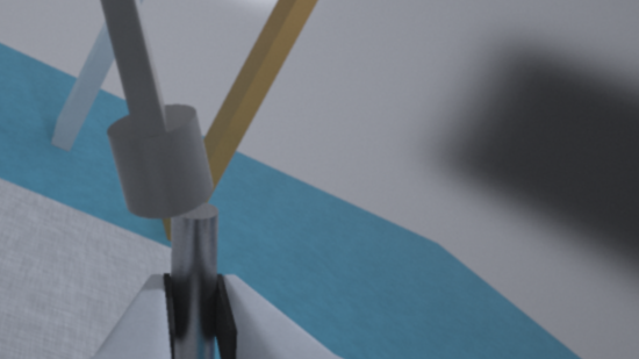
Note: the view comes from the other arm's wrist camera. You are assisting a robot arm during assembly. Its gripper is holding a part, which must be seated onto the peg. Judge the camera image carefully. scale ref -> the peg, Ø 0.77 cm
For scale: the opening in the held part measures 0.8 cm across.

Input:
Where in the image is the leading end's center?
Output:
(169, 196)
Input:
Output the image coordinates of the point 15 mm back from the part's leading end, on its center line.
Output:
(143, 90)
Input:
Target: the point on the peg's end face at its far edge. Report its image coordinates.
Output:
(194, 201)
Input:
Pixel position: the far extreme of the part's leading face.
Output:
(170, 176)
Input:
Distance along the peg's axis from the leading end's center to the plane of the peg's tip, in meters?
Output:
0.0078 m
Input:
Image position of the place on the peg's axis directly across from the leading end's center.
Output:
(195, 163)
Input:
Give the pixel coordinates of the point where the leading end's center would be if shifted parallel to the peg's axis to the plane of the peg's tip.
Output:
(169, 251)
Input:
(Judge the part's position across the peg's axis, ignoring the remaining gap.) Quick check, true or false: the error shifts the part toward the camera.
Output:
True
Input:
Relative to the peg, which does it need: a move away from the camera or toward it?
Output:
away
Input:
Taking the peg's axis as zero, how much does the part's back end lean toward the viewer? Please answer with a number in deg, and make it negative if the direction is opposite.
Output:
7
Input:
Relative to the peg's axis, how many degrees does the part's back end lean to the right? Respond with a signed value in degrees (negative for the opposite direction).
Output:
-13
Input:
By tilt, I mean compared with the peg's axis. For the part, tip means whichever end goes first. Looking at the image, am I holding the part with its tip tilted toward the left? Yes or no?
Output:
No
